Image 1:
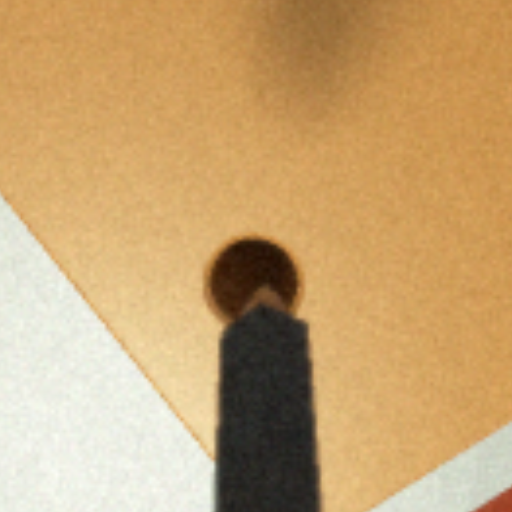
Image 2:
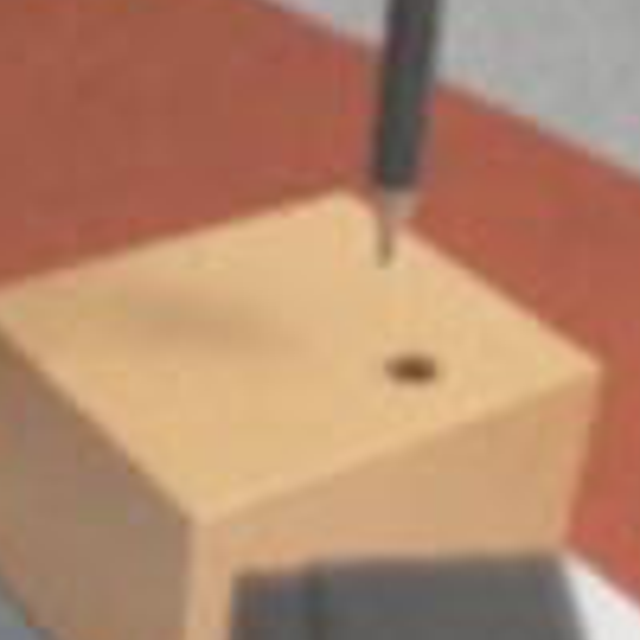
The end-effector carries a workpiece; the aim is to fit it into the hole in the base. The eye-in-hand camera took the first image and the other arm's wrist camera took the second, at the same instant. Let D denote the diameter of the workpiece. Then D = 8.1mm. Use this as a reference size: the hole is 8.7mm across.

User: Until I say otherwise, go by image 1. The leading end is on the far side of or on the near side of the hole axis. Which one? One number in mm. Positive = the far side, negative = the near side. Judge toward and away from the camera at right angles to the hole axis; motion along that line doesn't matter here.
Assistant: -5.6
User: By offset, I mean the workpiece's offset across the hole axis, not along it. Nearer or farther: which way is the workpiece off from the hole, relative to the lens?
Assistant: Nearer
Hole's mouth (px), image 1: [254, 285]
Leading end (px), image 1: [265, 288]
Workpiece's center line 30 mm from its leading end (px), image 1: [268, 437]
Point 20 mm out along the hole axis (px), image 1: [254, 367]
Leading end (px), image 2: [384, 267]
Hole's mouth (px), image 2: [409, 366]
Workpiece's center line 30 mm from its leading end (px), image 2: [406, 78]
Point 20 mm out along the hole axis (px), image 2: [425, 250]
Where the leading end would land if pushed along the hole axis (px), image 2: [371, 360]
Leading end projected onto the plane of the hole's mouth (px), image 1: [264, 227]
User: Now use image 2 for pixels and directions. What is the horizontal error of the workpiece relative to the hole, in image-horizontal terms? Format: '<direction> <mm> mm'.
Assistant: left 5.7 mm
